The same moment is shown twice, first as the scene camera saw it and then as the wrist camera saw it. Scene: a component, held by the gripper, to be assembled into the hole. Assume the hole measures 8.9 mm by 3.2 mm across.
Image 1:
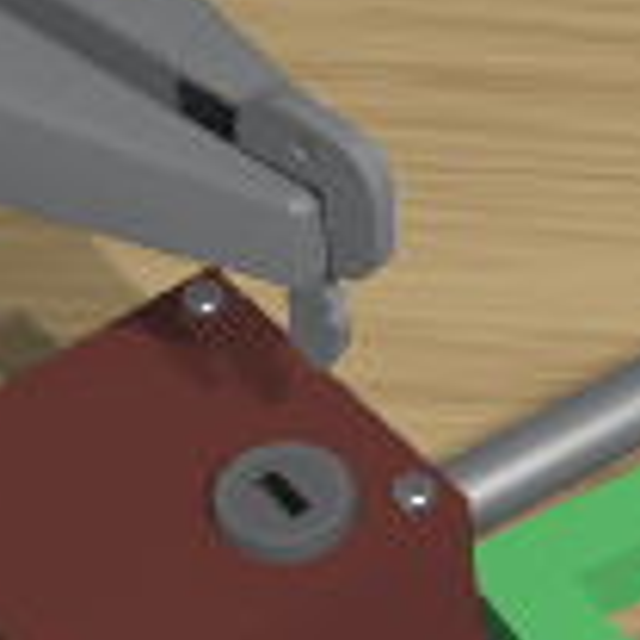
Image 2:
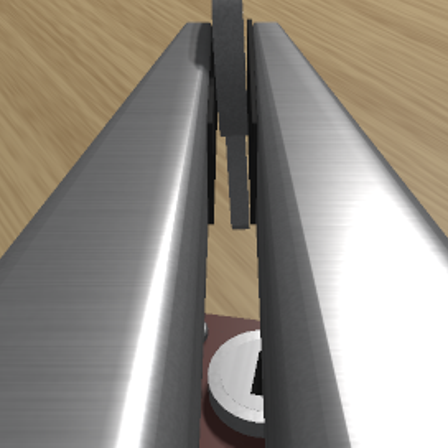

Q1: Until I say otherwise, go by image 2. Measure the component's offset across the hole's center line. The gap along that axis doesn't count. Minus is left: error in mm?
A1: -3.5 mm
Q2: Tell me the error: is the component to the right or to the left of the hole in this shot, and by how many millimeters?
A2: To the left, 3.5 millimeters
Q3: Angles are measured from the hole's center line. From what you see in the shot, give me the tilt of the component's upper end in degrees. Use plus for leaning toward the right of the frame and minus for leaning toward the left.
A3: -1.8°
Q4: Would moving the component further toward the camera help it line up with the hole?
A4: Yes
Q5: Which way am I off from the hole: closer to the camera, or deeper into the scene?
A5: Deeper into the scene.
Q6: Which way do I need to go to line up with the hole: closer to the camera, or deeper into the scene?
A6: Closer to the camera.
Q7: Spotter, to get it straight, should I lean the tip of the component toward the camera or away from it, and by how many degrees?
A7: Away from the camera, 1.6°
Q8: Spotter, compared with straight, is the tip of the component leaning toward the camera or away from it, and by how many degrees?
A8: Toward the camera, 1.6°
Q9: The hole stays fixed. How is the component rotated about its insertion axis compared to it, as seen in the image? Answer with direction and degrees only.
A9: counterclockwise 11.2 degrees
